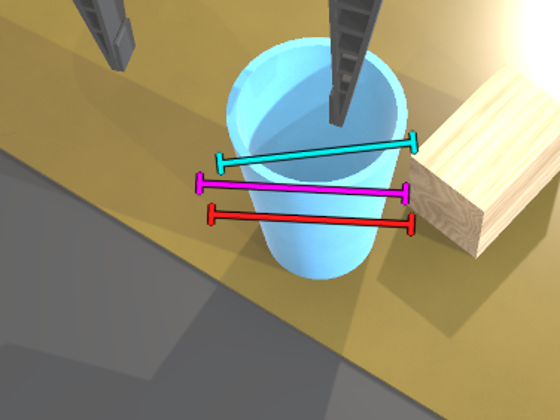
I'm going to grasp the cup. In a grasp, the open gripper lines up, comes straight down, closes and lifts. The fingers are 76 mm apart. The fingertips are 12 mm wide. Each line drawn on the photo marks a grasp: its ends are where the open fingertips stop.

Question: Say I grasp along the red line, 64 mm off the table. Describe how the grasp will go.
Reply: It slips out as the fingers close.
